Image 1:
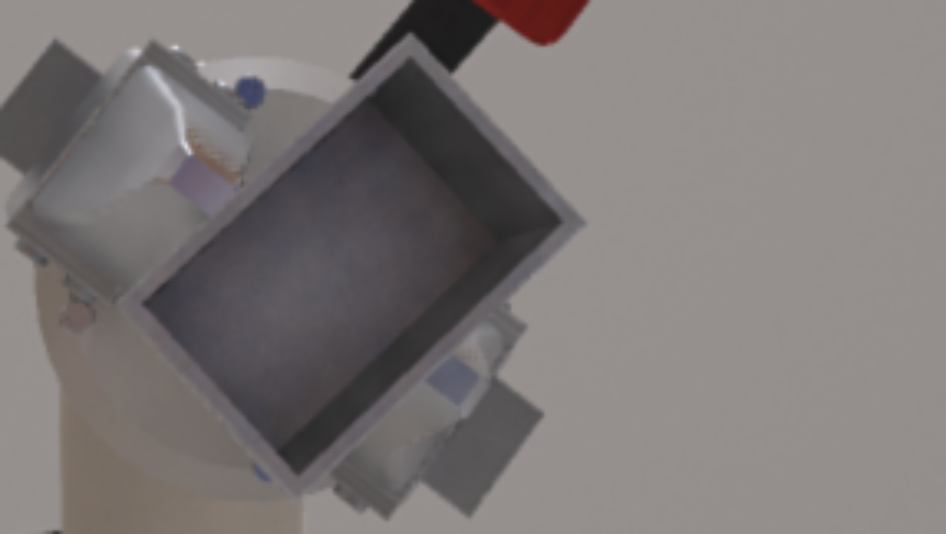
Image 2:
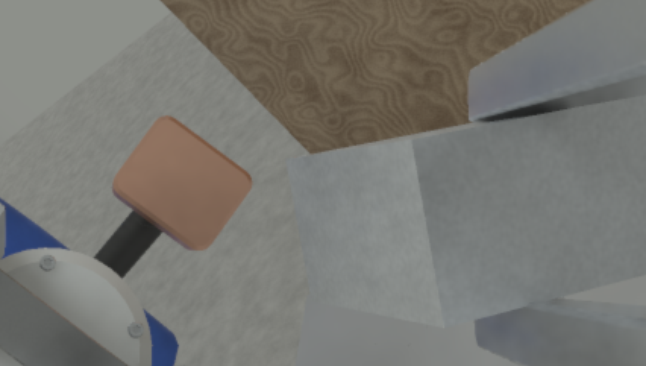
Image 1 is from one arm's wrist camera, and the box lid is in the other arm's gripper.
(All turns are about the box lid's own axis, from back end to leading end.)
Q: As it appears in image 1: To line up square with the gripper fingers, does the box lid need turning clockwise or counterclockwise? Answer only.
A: counterclockwise
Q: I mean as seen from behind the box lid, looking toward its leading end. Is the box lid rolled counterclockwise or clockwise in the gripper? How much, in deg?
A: counterclockwise, 10°
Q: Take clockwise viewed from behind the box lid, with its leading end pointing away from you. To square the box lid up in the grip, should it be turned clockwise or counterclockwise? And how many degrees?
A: clockwise, 10°
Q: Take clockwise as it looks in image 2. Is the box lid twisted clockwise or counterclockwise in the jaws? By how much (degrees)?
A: counterclockwise, 10°
